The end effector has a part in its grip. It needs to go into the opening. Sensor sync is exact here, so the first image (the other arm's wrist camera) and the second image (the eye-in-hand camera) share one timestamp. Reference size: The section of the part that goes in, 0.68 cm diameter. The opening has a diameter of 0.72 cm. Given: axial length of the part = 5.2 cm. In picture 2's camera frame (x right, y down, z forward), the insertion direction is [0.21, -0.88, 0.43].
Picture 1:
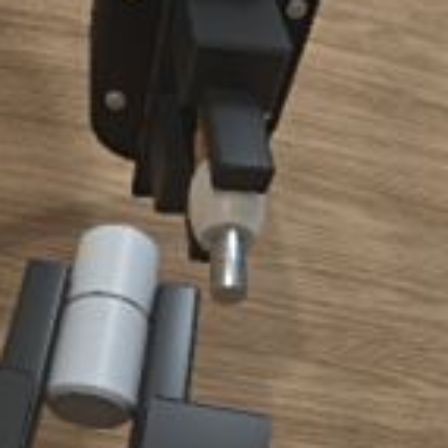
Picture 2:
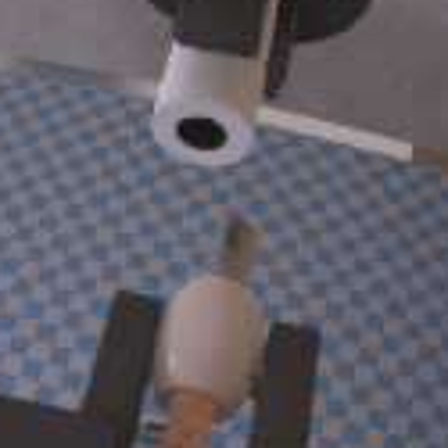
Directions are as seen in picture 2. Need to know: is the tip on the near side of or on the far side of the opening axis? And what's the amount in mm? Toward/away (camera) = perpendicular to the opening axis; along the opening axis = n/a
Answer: 21 mm to the far side
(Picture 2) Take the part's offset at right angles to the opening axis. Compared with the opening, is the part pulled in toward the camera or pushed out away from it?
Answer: Pushed out
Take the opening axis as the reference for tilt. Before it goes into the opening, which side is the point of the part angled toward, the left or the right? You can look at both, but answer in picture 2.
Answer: It's angled toward the right.
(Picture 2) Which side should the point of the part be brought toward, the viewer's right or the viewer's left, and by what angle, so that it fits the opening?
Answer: The viewer's left, 3°
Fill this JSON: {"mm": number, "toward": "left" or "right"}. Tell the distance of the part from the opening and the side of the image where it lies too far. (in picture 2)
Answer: {"mm": 8, "toward": "right"}
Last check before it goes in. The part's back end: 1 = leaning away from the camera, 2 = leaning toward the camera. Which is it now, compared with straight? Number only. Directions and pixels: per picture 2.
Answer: 2
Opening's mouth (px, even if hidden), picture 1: [118, 252]
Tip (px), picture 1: [228, 295]
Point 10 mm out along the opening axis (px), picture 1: [126, 209]
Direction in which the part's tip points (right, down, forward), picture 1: [-0.11, 0.83, -0.55]
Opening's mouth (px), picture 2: [201, 133]
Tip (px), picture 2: [238, 232]
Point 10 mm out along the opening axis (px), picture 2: [187, 193]
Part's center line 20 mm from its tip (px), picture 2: [210, 341]
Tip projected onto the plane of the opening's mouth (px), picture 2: [239, 228]
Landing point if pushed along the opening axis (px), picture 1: [228, 299]
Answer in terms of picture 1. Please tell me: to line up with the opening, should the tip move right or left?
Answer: Left
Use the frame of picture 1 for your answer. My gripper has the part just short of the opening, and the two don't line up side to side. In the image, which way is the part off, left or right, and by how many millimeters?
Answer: Right, 20 mm
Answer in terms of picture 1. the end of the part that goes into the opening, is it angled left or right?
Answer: right
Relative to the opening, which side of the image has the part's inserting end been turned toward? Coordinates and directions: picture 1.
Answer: Right
